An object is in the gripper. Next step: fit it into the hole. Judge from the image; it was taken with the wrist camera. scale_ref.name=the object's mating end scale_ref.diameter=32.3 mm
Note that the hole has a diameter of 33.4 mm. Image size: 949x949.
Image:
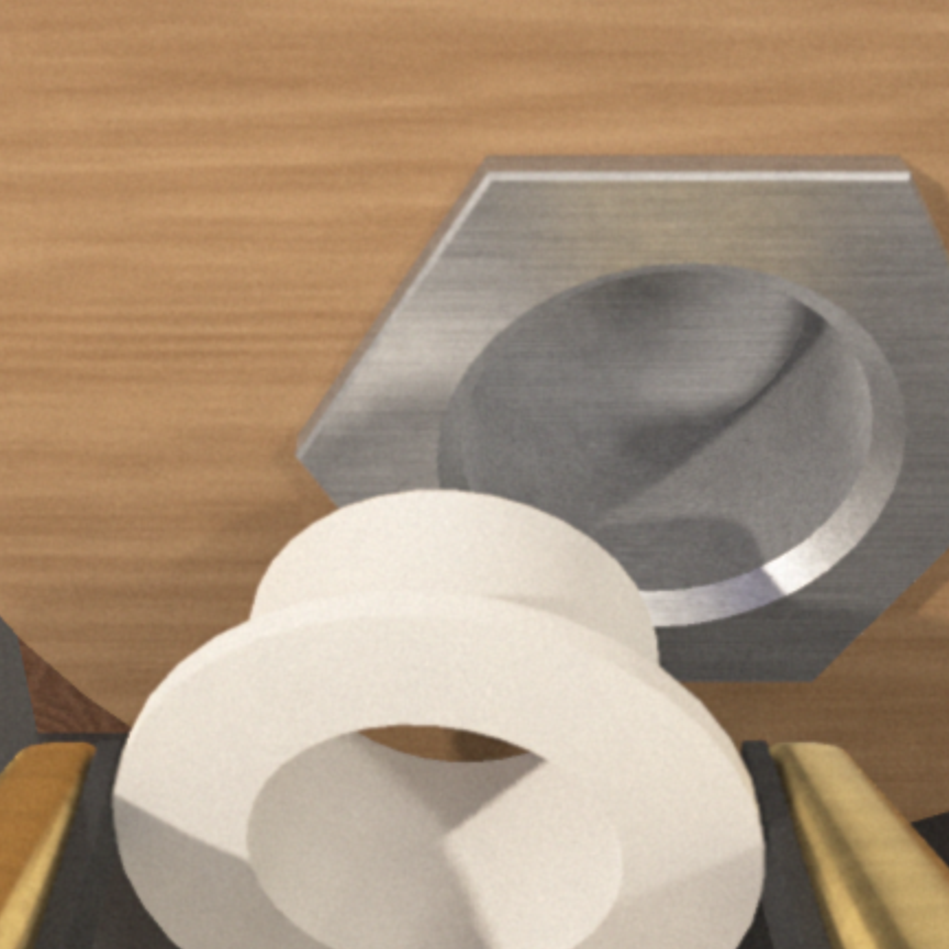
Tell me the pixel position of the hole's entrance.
[669, 459]
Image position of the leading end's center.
[451, 650]
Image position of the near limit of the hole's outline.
[658, 287]
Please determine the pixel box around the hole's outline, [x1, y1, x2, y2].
[463, 287, 879, 608]
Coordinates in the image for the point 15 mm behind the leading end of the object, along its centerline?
[435, 822]
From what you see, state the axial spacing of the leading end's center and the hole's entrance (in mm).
7 mm
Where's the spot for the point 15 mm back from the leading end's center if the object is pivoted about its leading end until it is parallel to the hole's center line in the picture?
[454, 827]
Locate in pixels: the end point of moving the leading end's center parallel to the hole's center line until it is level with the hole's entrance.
[450, 579]
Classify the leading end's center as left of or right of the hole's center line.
left
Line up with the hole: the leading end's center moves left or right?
right
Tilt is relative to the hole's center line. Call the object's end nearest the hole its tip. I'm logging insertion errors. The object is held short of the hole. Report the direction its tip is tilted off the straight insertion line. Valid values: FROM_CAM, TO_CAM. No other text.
FROM_CAM
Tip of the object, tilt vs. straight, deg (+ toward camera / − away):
-3°
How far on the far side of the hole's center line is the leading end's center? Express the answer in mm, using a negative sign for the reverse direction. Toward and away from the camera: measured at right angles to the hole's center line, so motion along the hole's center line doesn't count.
11
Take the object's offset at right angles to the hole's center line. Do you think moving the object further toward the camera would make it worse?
No
